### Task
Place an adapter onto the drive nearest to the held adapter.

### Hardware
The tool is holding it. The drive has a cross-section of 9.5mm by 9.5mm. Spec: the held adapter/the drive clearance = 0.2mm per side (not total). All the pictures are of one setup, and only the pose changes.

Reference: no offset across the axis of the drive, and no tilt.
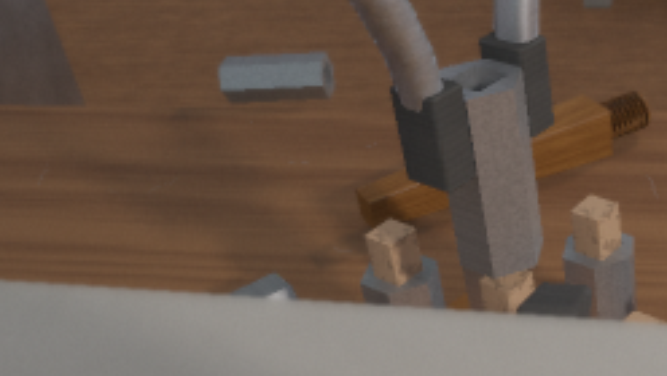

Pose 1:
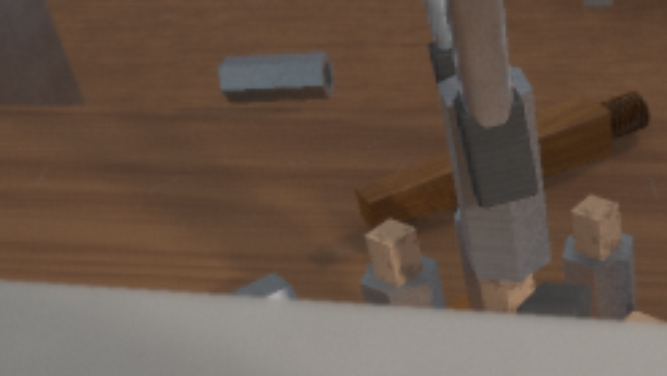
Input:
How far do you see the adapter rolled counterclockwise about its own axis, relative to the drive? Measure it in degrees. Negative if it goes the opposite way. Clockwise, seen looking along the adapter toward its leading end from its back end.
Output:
24

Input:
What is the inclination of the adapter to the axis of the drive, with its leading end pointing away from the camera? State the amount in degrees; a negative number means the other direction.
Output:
3

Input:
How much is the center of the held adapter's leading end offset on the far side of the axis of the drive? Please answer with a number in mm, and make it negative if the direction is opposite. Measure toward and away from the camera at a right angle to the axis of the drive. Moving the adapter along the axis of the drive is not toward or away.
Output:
-1.4
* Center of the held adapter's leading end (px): (508, 257)
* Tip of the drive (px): (505, 276)
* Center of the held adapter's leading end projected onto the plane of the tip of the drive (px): (512, 279)

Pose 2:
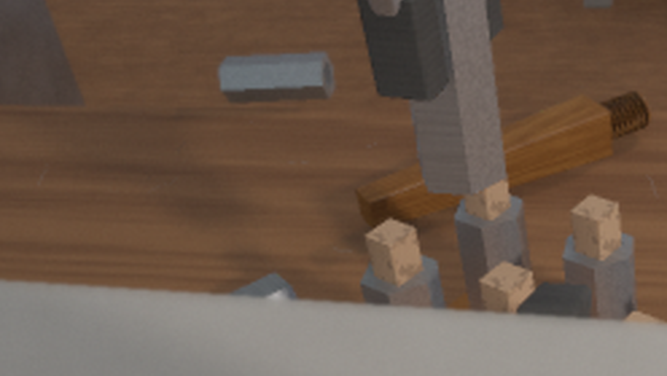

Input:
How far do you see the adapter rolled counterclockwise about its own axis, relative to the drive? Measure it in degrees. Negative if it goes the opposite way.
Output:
22

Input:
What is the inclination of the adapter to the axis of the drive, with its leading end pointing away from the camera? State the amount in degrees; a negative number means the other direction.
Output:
-2

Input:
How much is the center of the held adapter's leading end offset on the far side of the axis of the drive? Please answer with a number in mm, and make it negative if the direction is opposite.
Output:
5.6
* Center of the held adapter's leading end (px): (463, 175)
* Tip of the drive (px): (505, 276)
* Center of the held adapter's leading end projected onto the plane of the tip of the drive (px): (479, 267)
